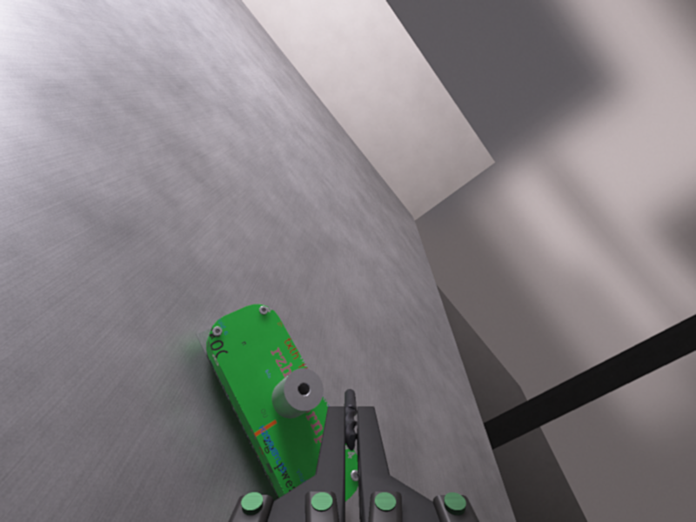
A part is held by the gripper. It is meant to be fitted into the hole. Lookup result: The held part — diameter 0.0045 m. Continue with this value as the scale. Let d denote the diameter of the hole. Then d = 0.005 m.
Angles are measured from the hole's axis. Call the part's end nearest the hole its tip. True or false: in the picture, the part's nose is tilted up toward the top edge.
True
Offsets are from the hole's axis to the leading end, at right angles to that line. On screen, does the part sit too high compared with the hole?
No
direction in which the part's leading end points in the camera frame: [0.00, 0.09, 1.00]
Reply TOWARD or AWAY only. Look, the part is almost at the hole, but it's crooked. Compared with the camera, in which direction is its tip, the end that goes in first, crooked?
AWAY
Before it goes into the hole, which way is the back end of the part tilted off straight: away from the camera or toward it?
The back end is tilted 31.9° toward the camera.
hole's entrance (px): (304, 389)
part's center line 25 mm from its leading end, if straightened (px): (377, 380)
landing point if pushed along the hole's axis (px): (347, 395)
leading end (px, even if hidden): (349, 394)
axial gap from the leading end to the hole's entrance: 2.6 mm
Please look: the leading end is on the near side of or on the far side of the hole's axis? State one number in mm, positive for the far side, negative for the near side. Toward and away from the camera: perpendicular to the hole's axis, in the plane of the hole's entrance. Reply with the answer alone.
15.6
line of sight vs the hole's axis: 20.7°
